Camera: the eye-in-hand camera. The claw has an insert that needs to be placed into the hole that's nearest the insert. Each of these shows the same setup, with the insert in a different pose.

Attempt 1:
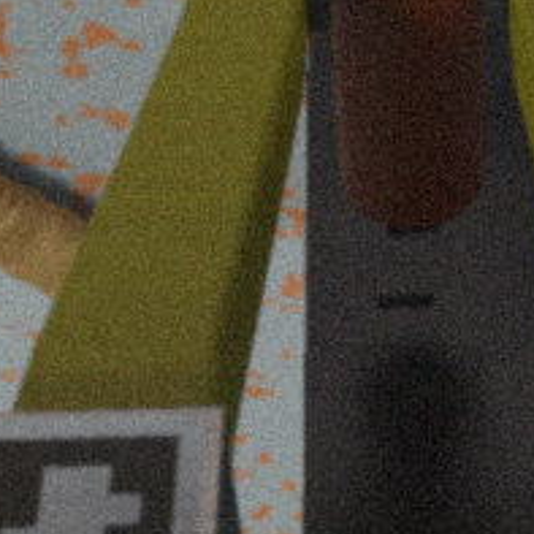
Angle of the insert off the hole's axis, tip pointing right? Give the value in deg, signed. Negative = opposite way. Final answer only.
-0.1

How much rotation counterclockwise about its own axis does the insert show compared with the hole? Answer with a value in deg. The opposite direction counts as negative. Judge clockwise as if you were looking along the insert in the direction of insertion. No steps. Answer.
-0.9

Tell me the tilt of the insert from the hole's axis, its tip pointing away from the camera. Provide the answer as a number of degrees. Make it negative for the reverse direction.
1.0

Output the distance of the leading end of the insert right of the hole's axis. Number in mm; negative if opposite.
1
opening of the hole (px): (406, 300)

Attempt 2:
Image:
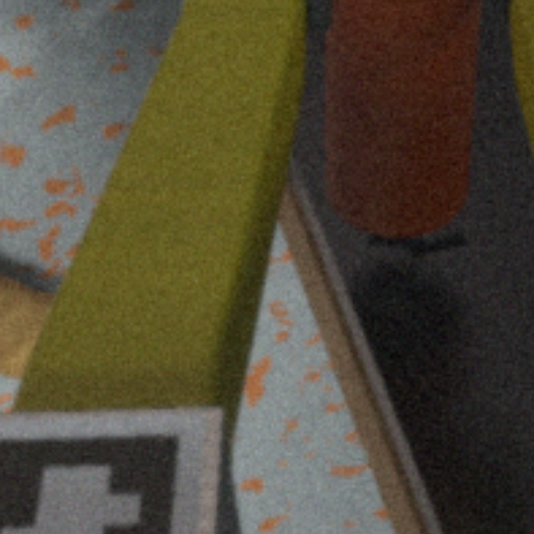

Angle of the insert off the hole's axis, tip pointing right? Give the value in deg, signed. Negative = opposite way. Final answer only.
-2.0

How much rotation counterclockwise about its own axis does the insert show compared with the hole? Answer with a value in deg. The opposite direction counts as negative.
-27.0

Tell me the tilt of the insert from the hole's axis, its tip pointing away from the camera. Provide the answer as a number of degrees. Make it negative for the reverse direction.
-0.6

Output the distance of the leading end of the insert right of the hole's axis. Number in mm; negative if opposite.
-5
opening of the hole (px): (438, 244)

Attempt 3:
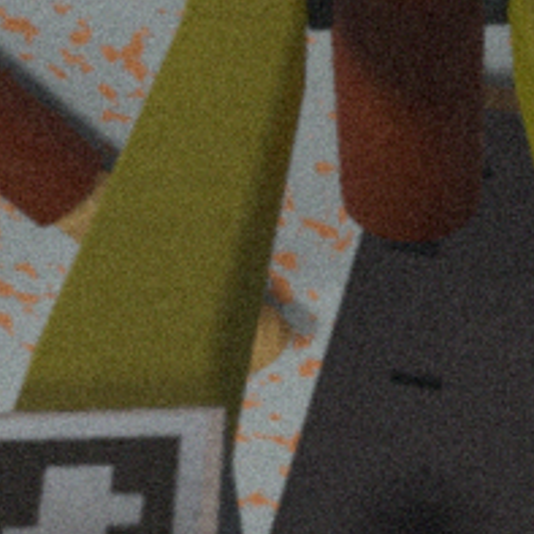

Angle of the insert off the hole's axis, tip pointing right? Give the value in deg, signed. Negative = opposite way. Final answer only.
0.1

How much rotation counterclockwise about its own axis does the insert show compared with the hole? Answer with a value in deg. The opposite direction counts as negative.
0.0

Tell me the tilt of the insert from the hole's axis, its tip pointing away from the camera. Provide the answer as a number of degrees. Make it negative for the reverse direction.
-0.3

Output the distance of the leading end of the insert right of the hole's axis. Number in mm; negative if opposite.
0
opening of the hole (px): (416, 379)

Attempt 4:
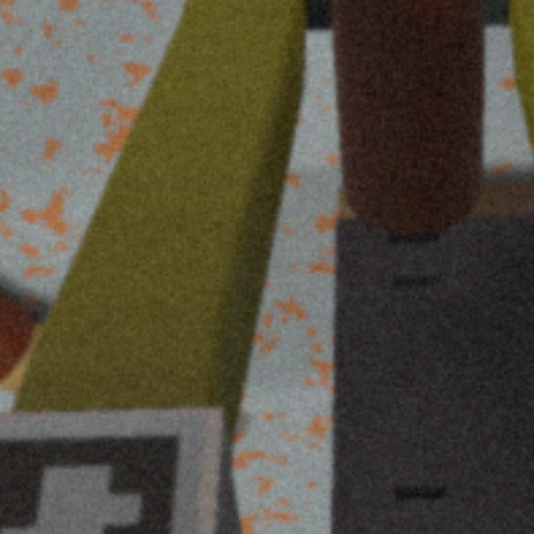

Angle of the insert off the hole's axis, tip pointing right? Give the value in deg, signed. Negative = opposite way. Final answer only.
0.0

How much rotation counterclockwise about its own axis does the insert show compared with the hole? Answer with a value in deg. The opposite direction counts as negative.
0.0

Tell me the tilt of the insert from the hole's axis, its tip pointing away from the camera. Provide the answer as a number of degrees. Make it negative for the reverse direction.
0.0

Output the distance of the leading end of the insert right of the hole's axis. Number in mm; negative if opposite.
0
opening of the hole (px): (420, 492)

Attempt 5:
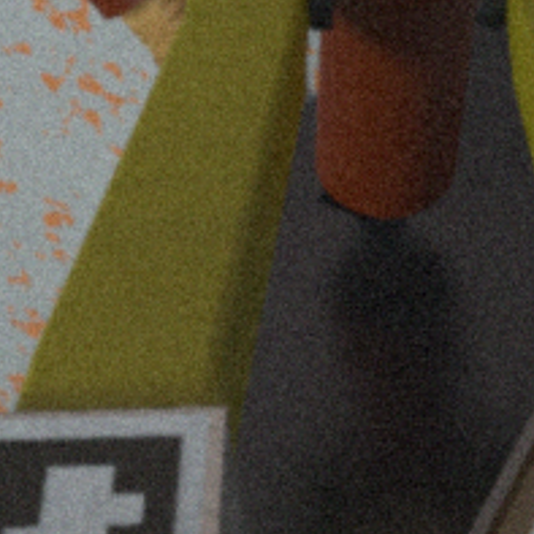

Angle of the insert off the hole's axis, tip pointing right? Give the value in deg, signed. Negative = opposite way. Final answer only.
-4.1

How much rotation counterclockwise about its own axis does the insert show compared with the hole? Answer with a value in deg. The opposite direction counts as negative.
1.7

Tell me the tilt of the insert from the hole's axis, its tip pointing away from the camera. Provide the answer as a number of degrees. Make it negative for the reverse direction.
4.5

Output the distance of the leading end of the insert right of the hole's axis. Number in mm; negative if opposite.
4
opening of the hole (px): (346, 205)
